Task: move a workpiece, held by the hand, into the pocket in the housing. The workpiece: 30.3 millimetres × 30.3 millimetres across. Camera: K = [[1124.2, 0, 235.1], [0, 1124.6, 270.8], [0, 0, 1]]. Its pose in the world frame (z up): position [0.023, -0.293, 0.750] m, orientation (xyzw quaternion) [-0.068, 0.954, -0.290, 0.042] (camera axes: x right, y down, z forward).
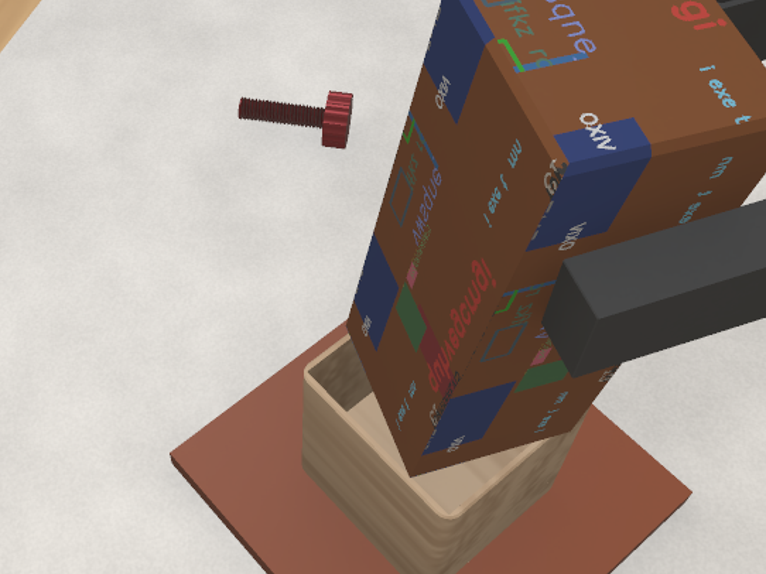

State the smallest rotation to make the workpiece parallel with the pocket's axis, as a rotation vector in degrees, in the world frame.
[1, 6, 0]

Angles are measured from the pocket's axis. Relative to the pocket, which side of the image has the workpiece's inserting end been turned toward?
Left

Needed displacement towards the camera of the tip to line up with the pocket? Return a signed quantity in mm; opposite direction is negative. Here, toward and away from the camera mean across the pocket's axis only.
-2.0

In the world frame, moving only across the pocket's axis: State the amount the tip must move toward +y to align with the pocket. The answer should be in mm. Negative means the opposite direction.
-2.2

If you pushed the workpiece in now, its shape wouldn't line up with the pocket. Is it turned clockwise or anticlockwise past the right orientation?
It's turned clockwise past it.

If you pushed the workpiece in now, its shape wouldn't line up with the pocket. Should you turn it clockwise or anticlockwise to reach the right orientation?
Turn it anticlockwise.

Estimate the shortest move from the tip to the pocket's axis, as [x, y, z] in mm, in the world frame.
[0.7, -2.2, 0.0]
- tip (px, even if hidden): (454, 380)
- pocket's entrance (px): (448, 381)
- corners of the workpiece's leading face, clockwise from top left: (351, 332), (493, 295), (561, 430), (411, 473)
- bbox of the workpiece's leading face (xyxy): [351, 295, 561, 473]
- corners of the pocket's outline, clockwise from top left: (306, 371), (447, 264), (592, 391), (448, 515)
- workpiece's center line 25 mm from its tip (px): (490, 308)
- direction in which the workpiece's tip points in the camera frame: [-0.06, 0.54, 0.84]
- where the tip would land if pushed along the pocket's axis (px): (451, 392)
